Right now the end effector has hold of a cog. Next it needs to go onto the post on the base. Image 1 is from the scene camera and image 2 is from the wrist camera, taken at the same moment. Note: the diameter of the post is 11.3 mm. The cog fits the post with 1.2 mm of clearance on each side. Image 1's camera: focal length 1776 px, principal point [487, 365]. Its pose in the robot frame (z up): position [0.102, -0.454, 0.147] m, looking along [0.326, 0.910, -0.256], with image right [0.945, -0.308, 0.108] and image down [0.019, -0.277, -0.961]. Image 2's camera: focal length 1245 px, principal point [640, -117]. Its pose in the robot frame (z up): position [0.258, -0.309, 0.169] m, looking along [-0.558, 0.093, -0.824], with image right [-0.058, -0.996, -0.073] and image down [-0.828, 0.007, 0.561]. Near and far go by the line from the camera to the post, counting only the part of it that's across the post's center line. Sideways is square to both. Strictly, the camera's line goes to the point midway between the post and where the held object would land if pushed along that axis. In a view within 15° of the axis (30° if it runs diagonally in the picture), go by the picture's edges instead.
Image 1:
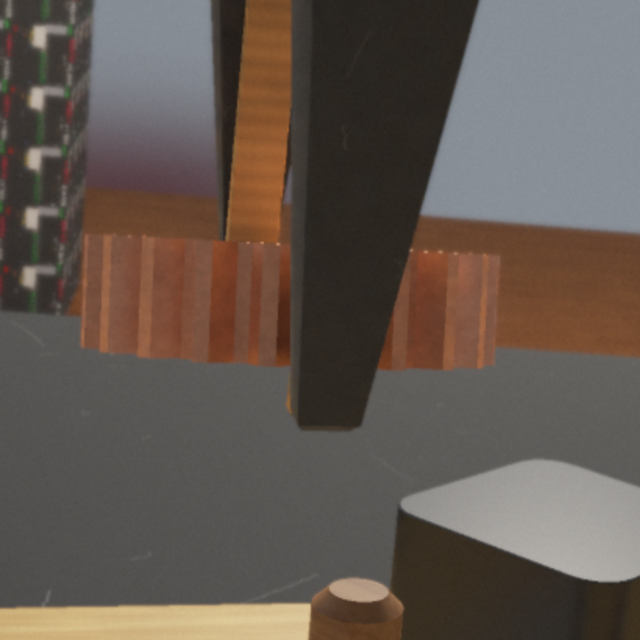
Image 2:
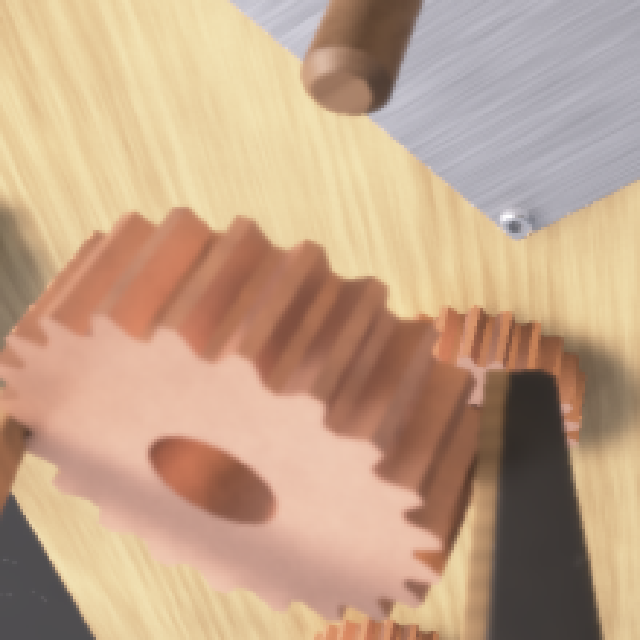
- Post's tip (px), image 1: [358, 589]
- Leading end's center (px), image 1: [289, 353]
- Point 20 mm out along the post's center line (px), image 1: [374, 433]
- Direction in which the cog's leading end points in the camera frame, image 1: [-0.05, 1.00, 0.06]
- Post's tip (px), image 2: [341, 93]
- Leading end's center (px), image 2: [279, 369]
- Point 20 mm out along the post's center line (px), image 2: [290, 226]
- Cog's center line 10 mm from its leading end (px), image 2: [227, 456]
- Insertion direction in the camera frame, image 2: [0.07, -0.56, 0.82]
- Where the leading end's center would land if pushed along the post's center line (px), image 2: [353, 158]
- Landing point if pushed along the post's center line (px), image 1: [269, 589]
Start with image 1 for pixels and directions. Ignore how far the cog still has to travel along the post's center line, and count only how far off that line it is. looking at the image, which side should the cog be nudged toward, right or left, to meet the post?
right
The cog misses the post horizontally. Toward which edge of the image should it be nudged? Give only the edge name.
right
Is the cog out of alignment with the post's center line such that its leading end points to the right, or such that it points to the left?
Right
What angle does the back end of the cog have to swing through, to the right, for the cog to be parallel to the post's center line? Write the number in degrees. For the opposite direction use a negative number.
2
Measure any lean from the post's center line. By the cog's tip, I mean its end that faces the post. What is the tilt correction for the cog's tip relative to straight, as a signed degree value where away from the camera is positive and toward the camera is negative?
+11°
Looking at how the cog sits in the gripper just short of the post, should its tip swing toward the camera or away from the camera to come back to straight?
Its tip should swing 11° away from the camera.
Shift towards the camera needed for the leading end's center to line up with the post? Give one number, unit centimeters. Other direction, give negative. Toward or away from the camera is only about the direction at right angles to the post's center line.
-0.21
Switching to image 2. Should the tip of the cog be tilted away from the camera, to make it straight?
Yes
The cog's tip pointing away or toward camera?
toward
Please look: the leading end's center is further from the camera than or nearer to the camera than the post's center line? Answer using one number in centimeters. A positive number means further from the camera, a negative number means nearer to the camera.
1.01
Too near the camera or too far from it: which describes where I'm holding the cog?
Too far from it.
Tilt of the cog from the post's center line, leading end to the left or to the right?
Right
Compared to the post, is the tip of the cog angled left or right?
Right.
